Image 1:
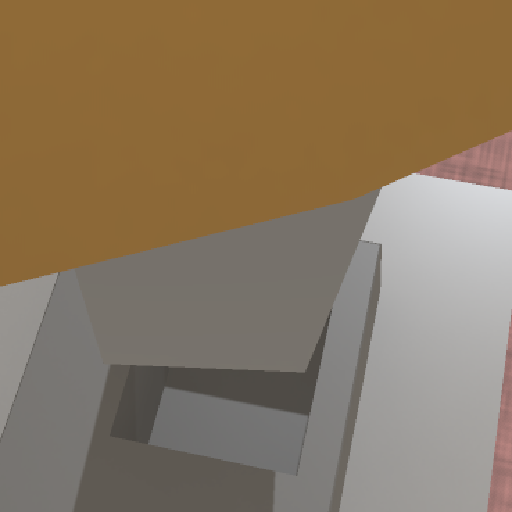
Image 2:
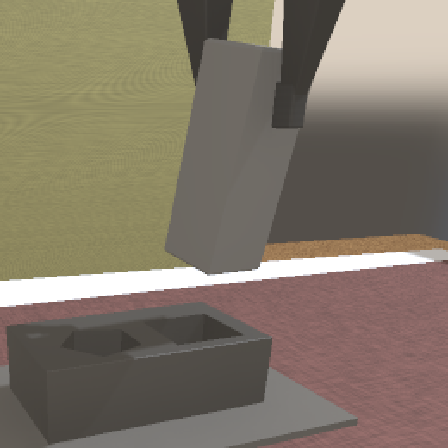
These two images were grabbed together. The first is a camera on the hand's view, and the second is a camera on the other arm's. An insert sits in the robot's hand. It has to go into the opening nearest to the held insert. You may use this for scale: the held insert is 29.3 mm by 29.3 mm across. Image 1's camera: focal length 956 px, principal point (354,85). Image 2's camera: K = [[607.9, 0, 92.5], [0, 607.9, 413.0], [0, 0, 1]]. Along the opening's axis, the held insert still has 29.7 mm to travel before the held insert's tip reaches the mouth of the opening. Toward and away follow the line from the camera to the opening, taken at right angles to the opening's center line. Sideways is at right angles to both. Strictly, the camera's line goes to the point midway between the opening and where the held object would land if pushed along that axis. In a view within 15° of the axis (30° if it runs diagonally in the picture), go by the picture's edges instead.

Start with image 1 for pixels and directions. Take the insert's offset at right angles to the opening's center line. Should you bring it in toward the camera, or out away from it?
In toward the camera
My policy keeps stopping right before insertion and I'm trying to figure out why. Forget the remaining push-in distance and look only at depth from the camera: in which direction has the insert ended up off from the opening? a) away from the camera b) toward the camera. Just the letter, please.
a
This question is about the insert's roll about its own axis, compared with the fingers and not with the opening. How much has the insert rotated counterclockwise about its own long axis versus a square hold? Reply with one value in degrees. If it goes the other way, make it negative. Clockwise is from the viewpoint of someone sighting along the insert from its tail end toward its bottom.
0
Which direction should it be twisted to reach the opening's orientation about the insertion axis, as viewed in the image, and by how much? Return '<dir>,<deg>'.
clockwise,11
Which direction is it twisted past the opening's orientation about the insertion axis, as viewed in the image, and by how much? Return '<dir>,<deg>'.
counterclockwise,11
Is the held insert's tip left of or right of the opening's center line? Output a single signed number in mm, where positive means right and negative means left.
4.6
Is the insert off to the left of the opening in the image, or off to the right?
It's off to the right.
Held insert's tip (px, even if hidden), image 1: (213,274)
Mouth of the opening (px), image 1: (227,358)
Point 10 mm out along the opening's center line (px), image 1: (219,345)
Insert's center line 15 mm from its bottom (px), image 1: (215,239)
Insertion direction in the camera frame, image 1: [0.02, 0.47, 0.88]
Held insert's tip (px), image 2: (210,261)
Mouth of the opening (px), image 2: (192,328)
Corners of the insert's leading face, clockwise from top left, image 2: (167,252), (213,248), (254,269), (208,275)
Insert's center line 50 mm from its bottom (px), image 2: (240,136)
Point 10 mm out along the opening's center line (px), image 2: (193,306)
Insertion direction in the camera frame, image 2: [0.00, 0.89, 0.45]
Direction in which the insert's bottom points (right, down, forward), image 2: [-0.12, 0.83, 0.55]
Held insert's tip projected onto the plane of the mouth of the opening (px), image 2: (205,326)
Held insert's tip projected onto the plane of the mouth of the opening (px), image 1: (237,322)
